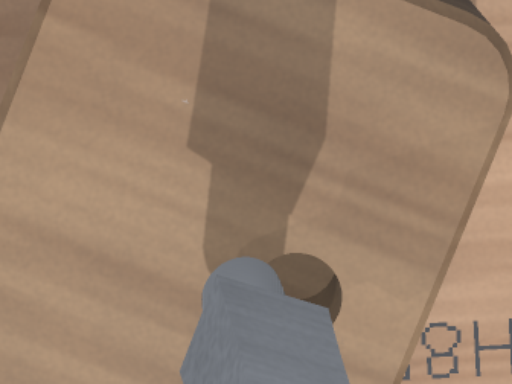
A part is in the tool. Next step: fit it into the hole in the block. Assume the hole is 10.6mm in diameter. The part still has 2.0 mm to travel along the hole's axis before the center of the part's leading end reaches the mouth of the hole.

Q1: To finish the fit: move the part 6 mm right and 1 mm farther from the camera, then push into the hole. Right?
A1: Not yet. Tilt the part's tail end 10 degrees left, pivoting on its tip. Then make that move, and slide it straight in.
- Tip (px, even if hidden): (241, 294)
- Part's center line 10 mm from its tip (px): (255, 341)
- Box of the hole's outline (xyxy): [251, 252, 342, 341]
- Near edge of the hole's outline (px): (297, 252)
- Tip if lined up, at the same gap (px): (297, 306)
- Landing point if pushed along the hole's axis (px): (242, 286)
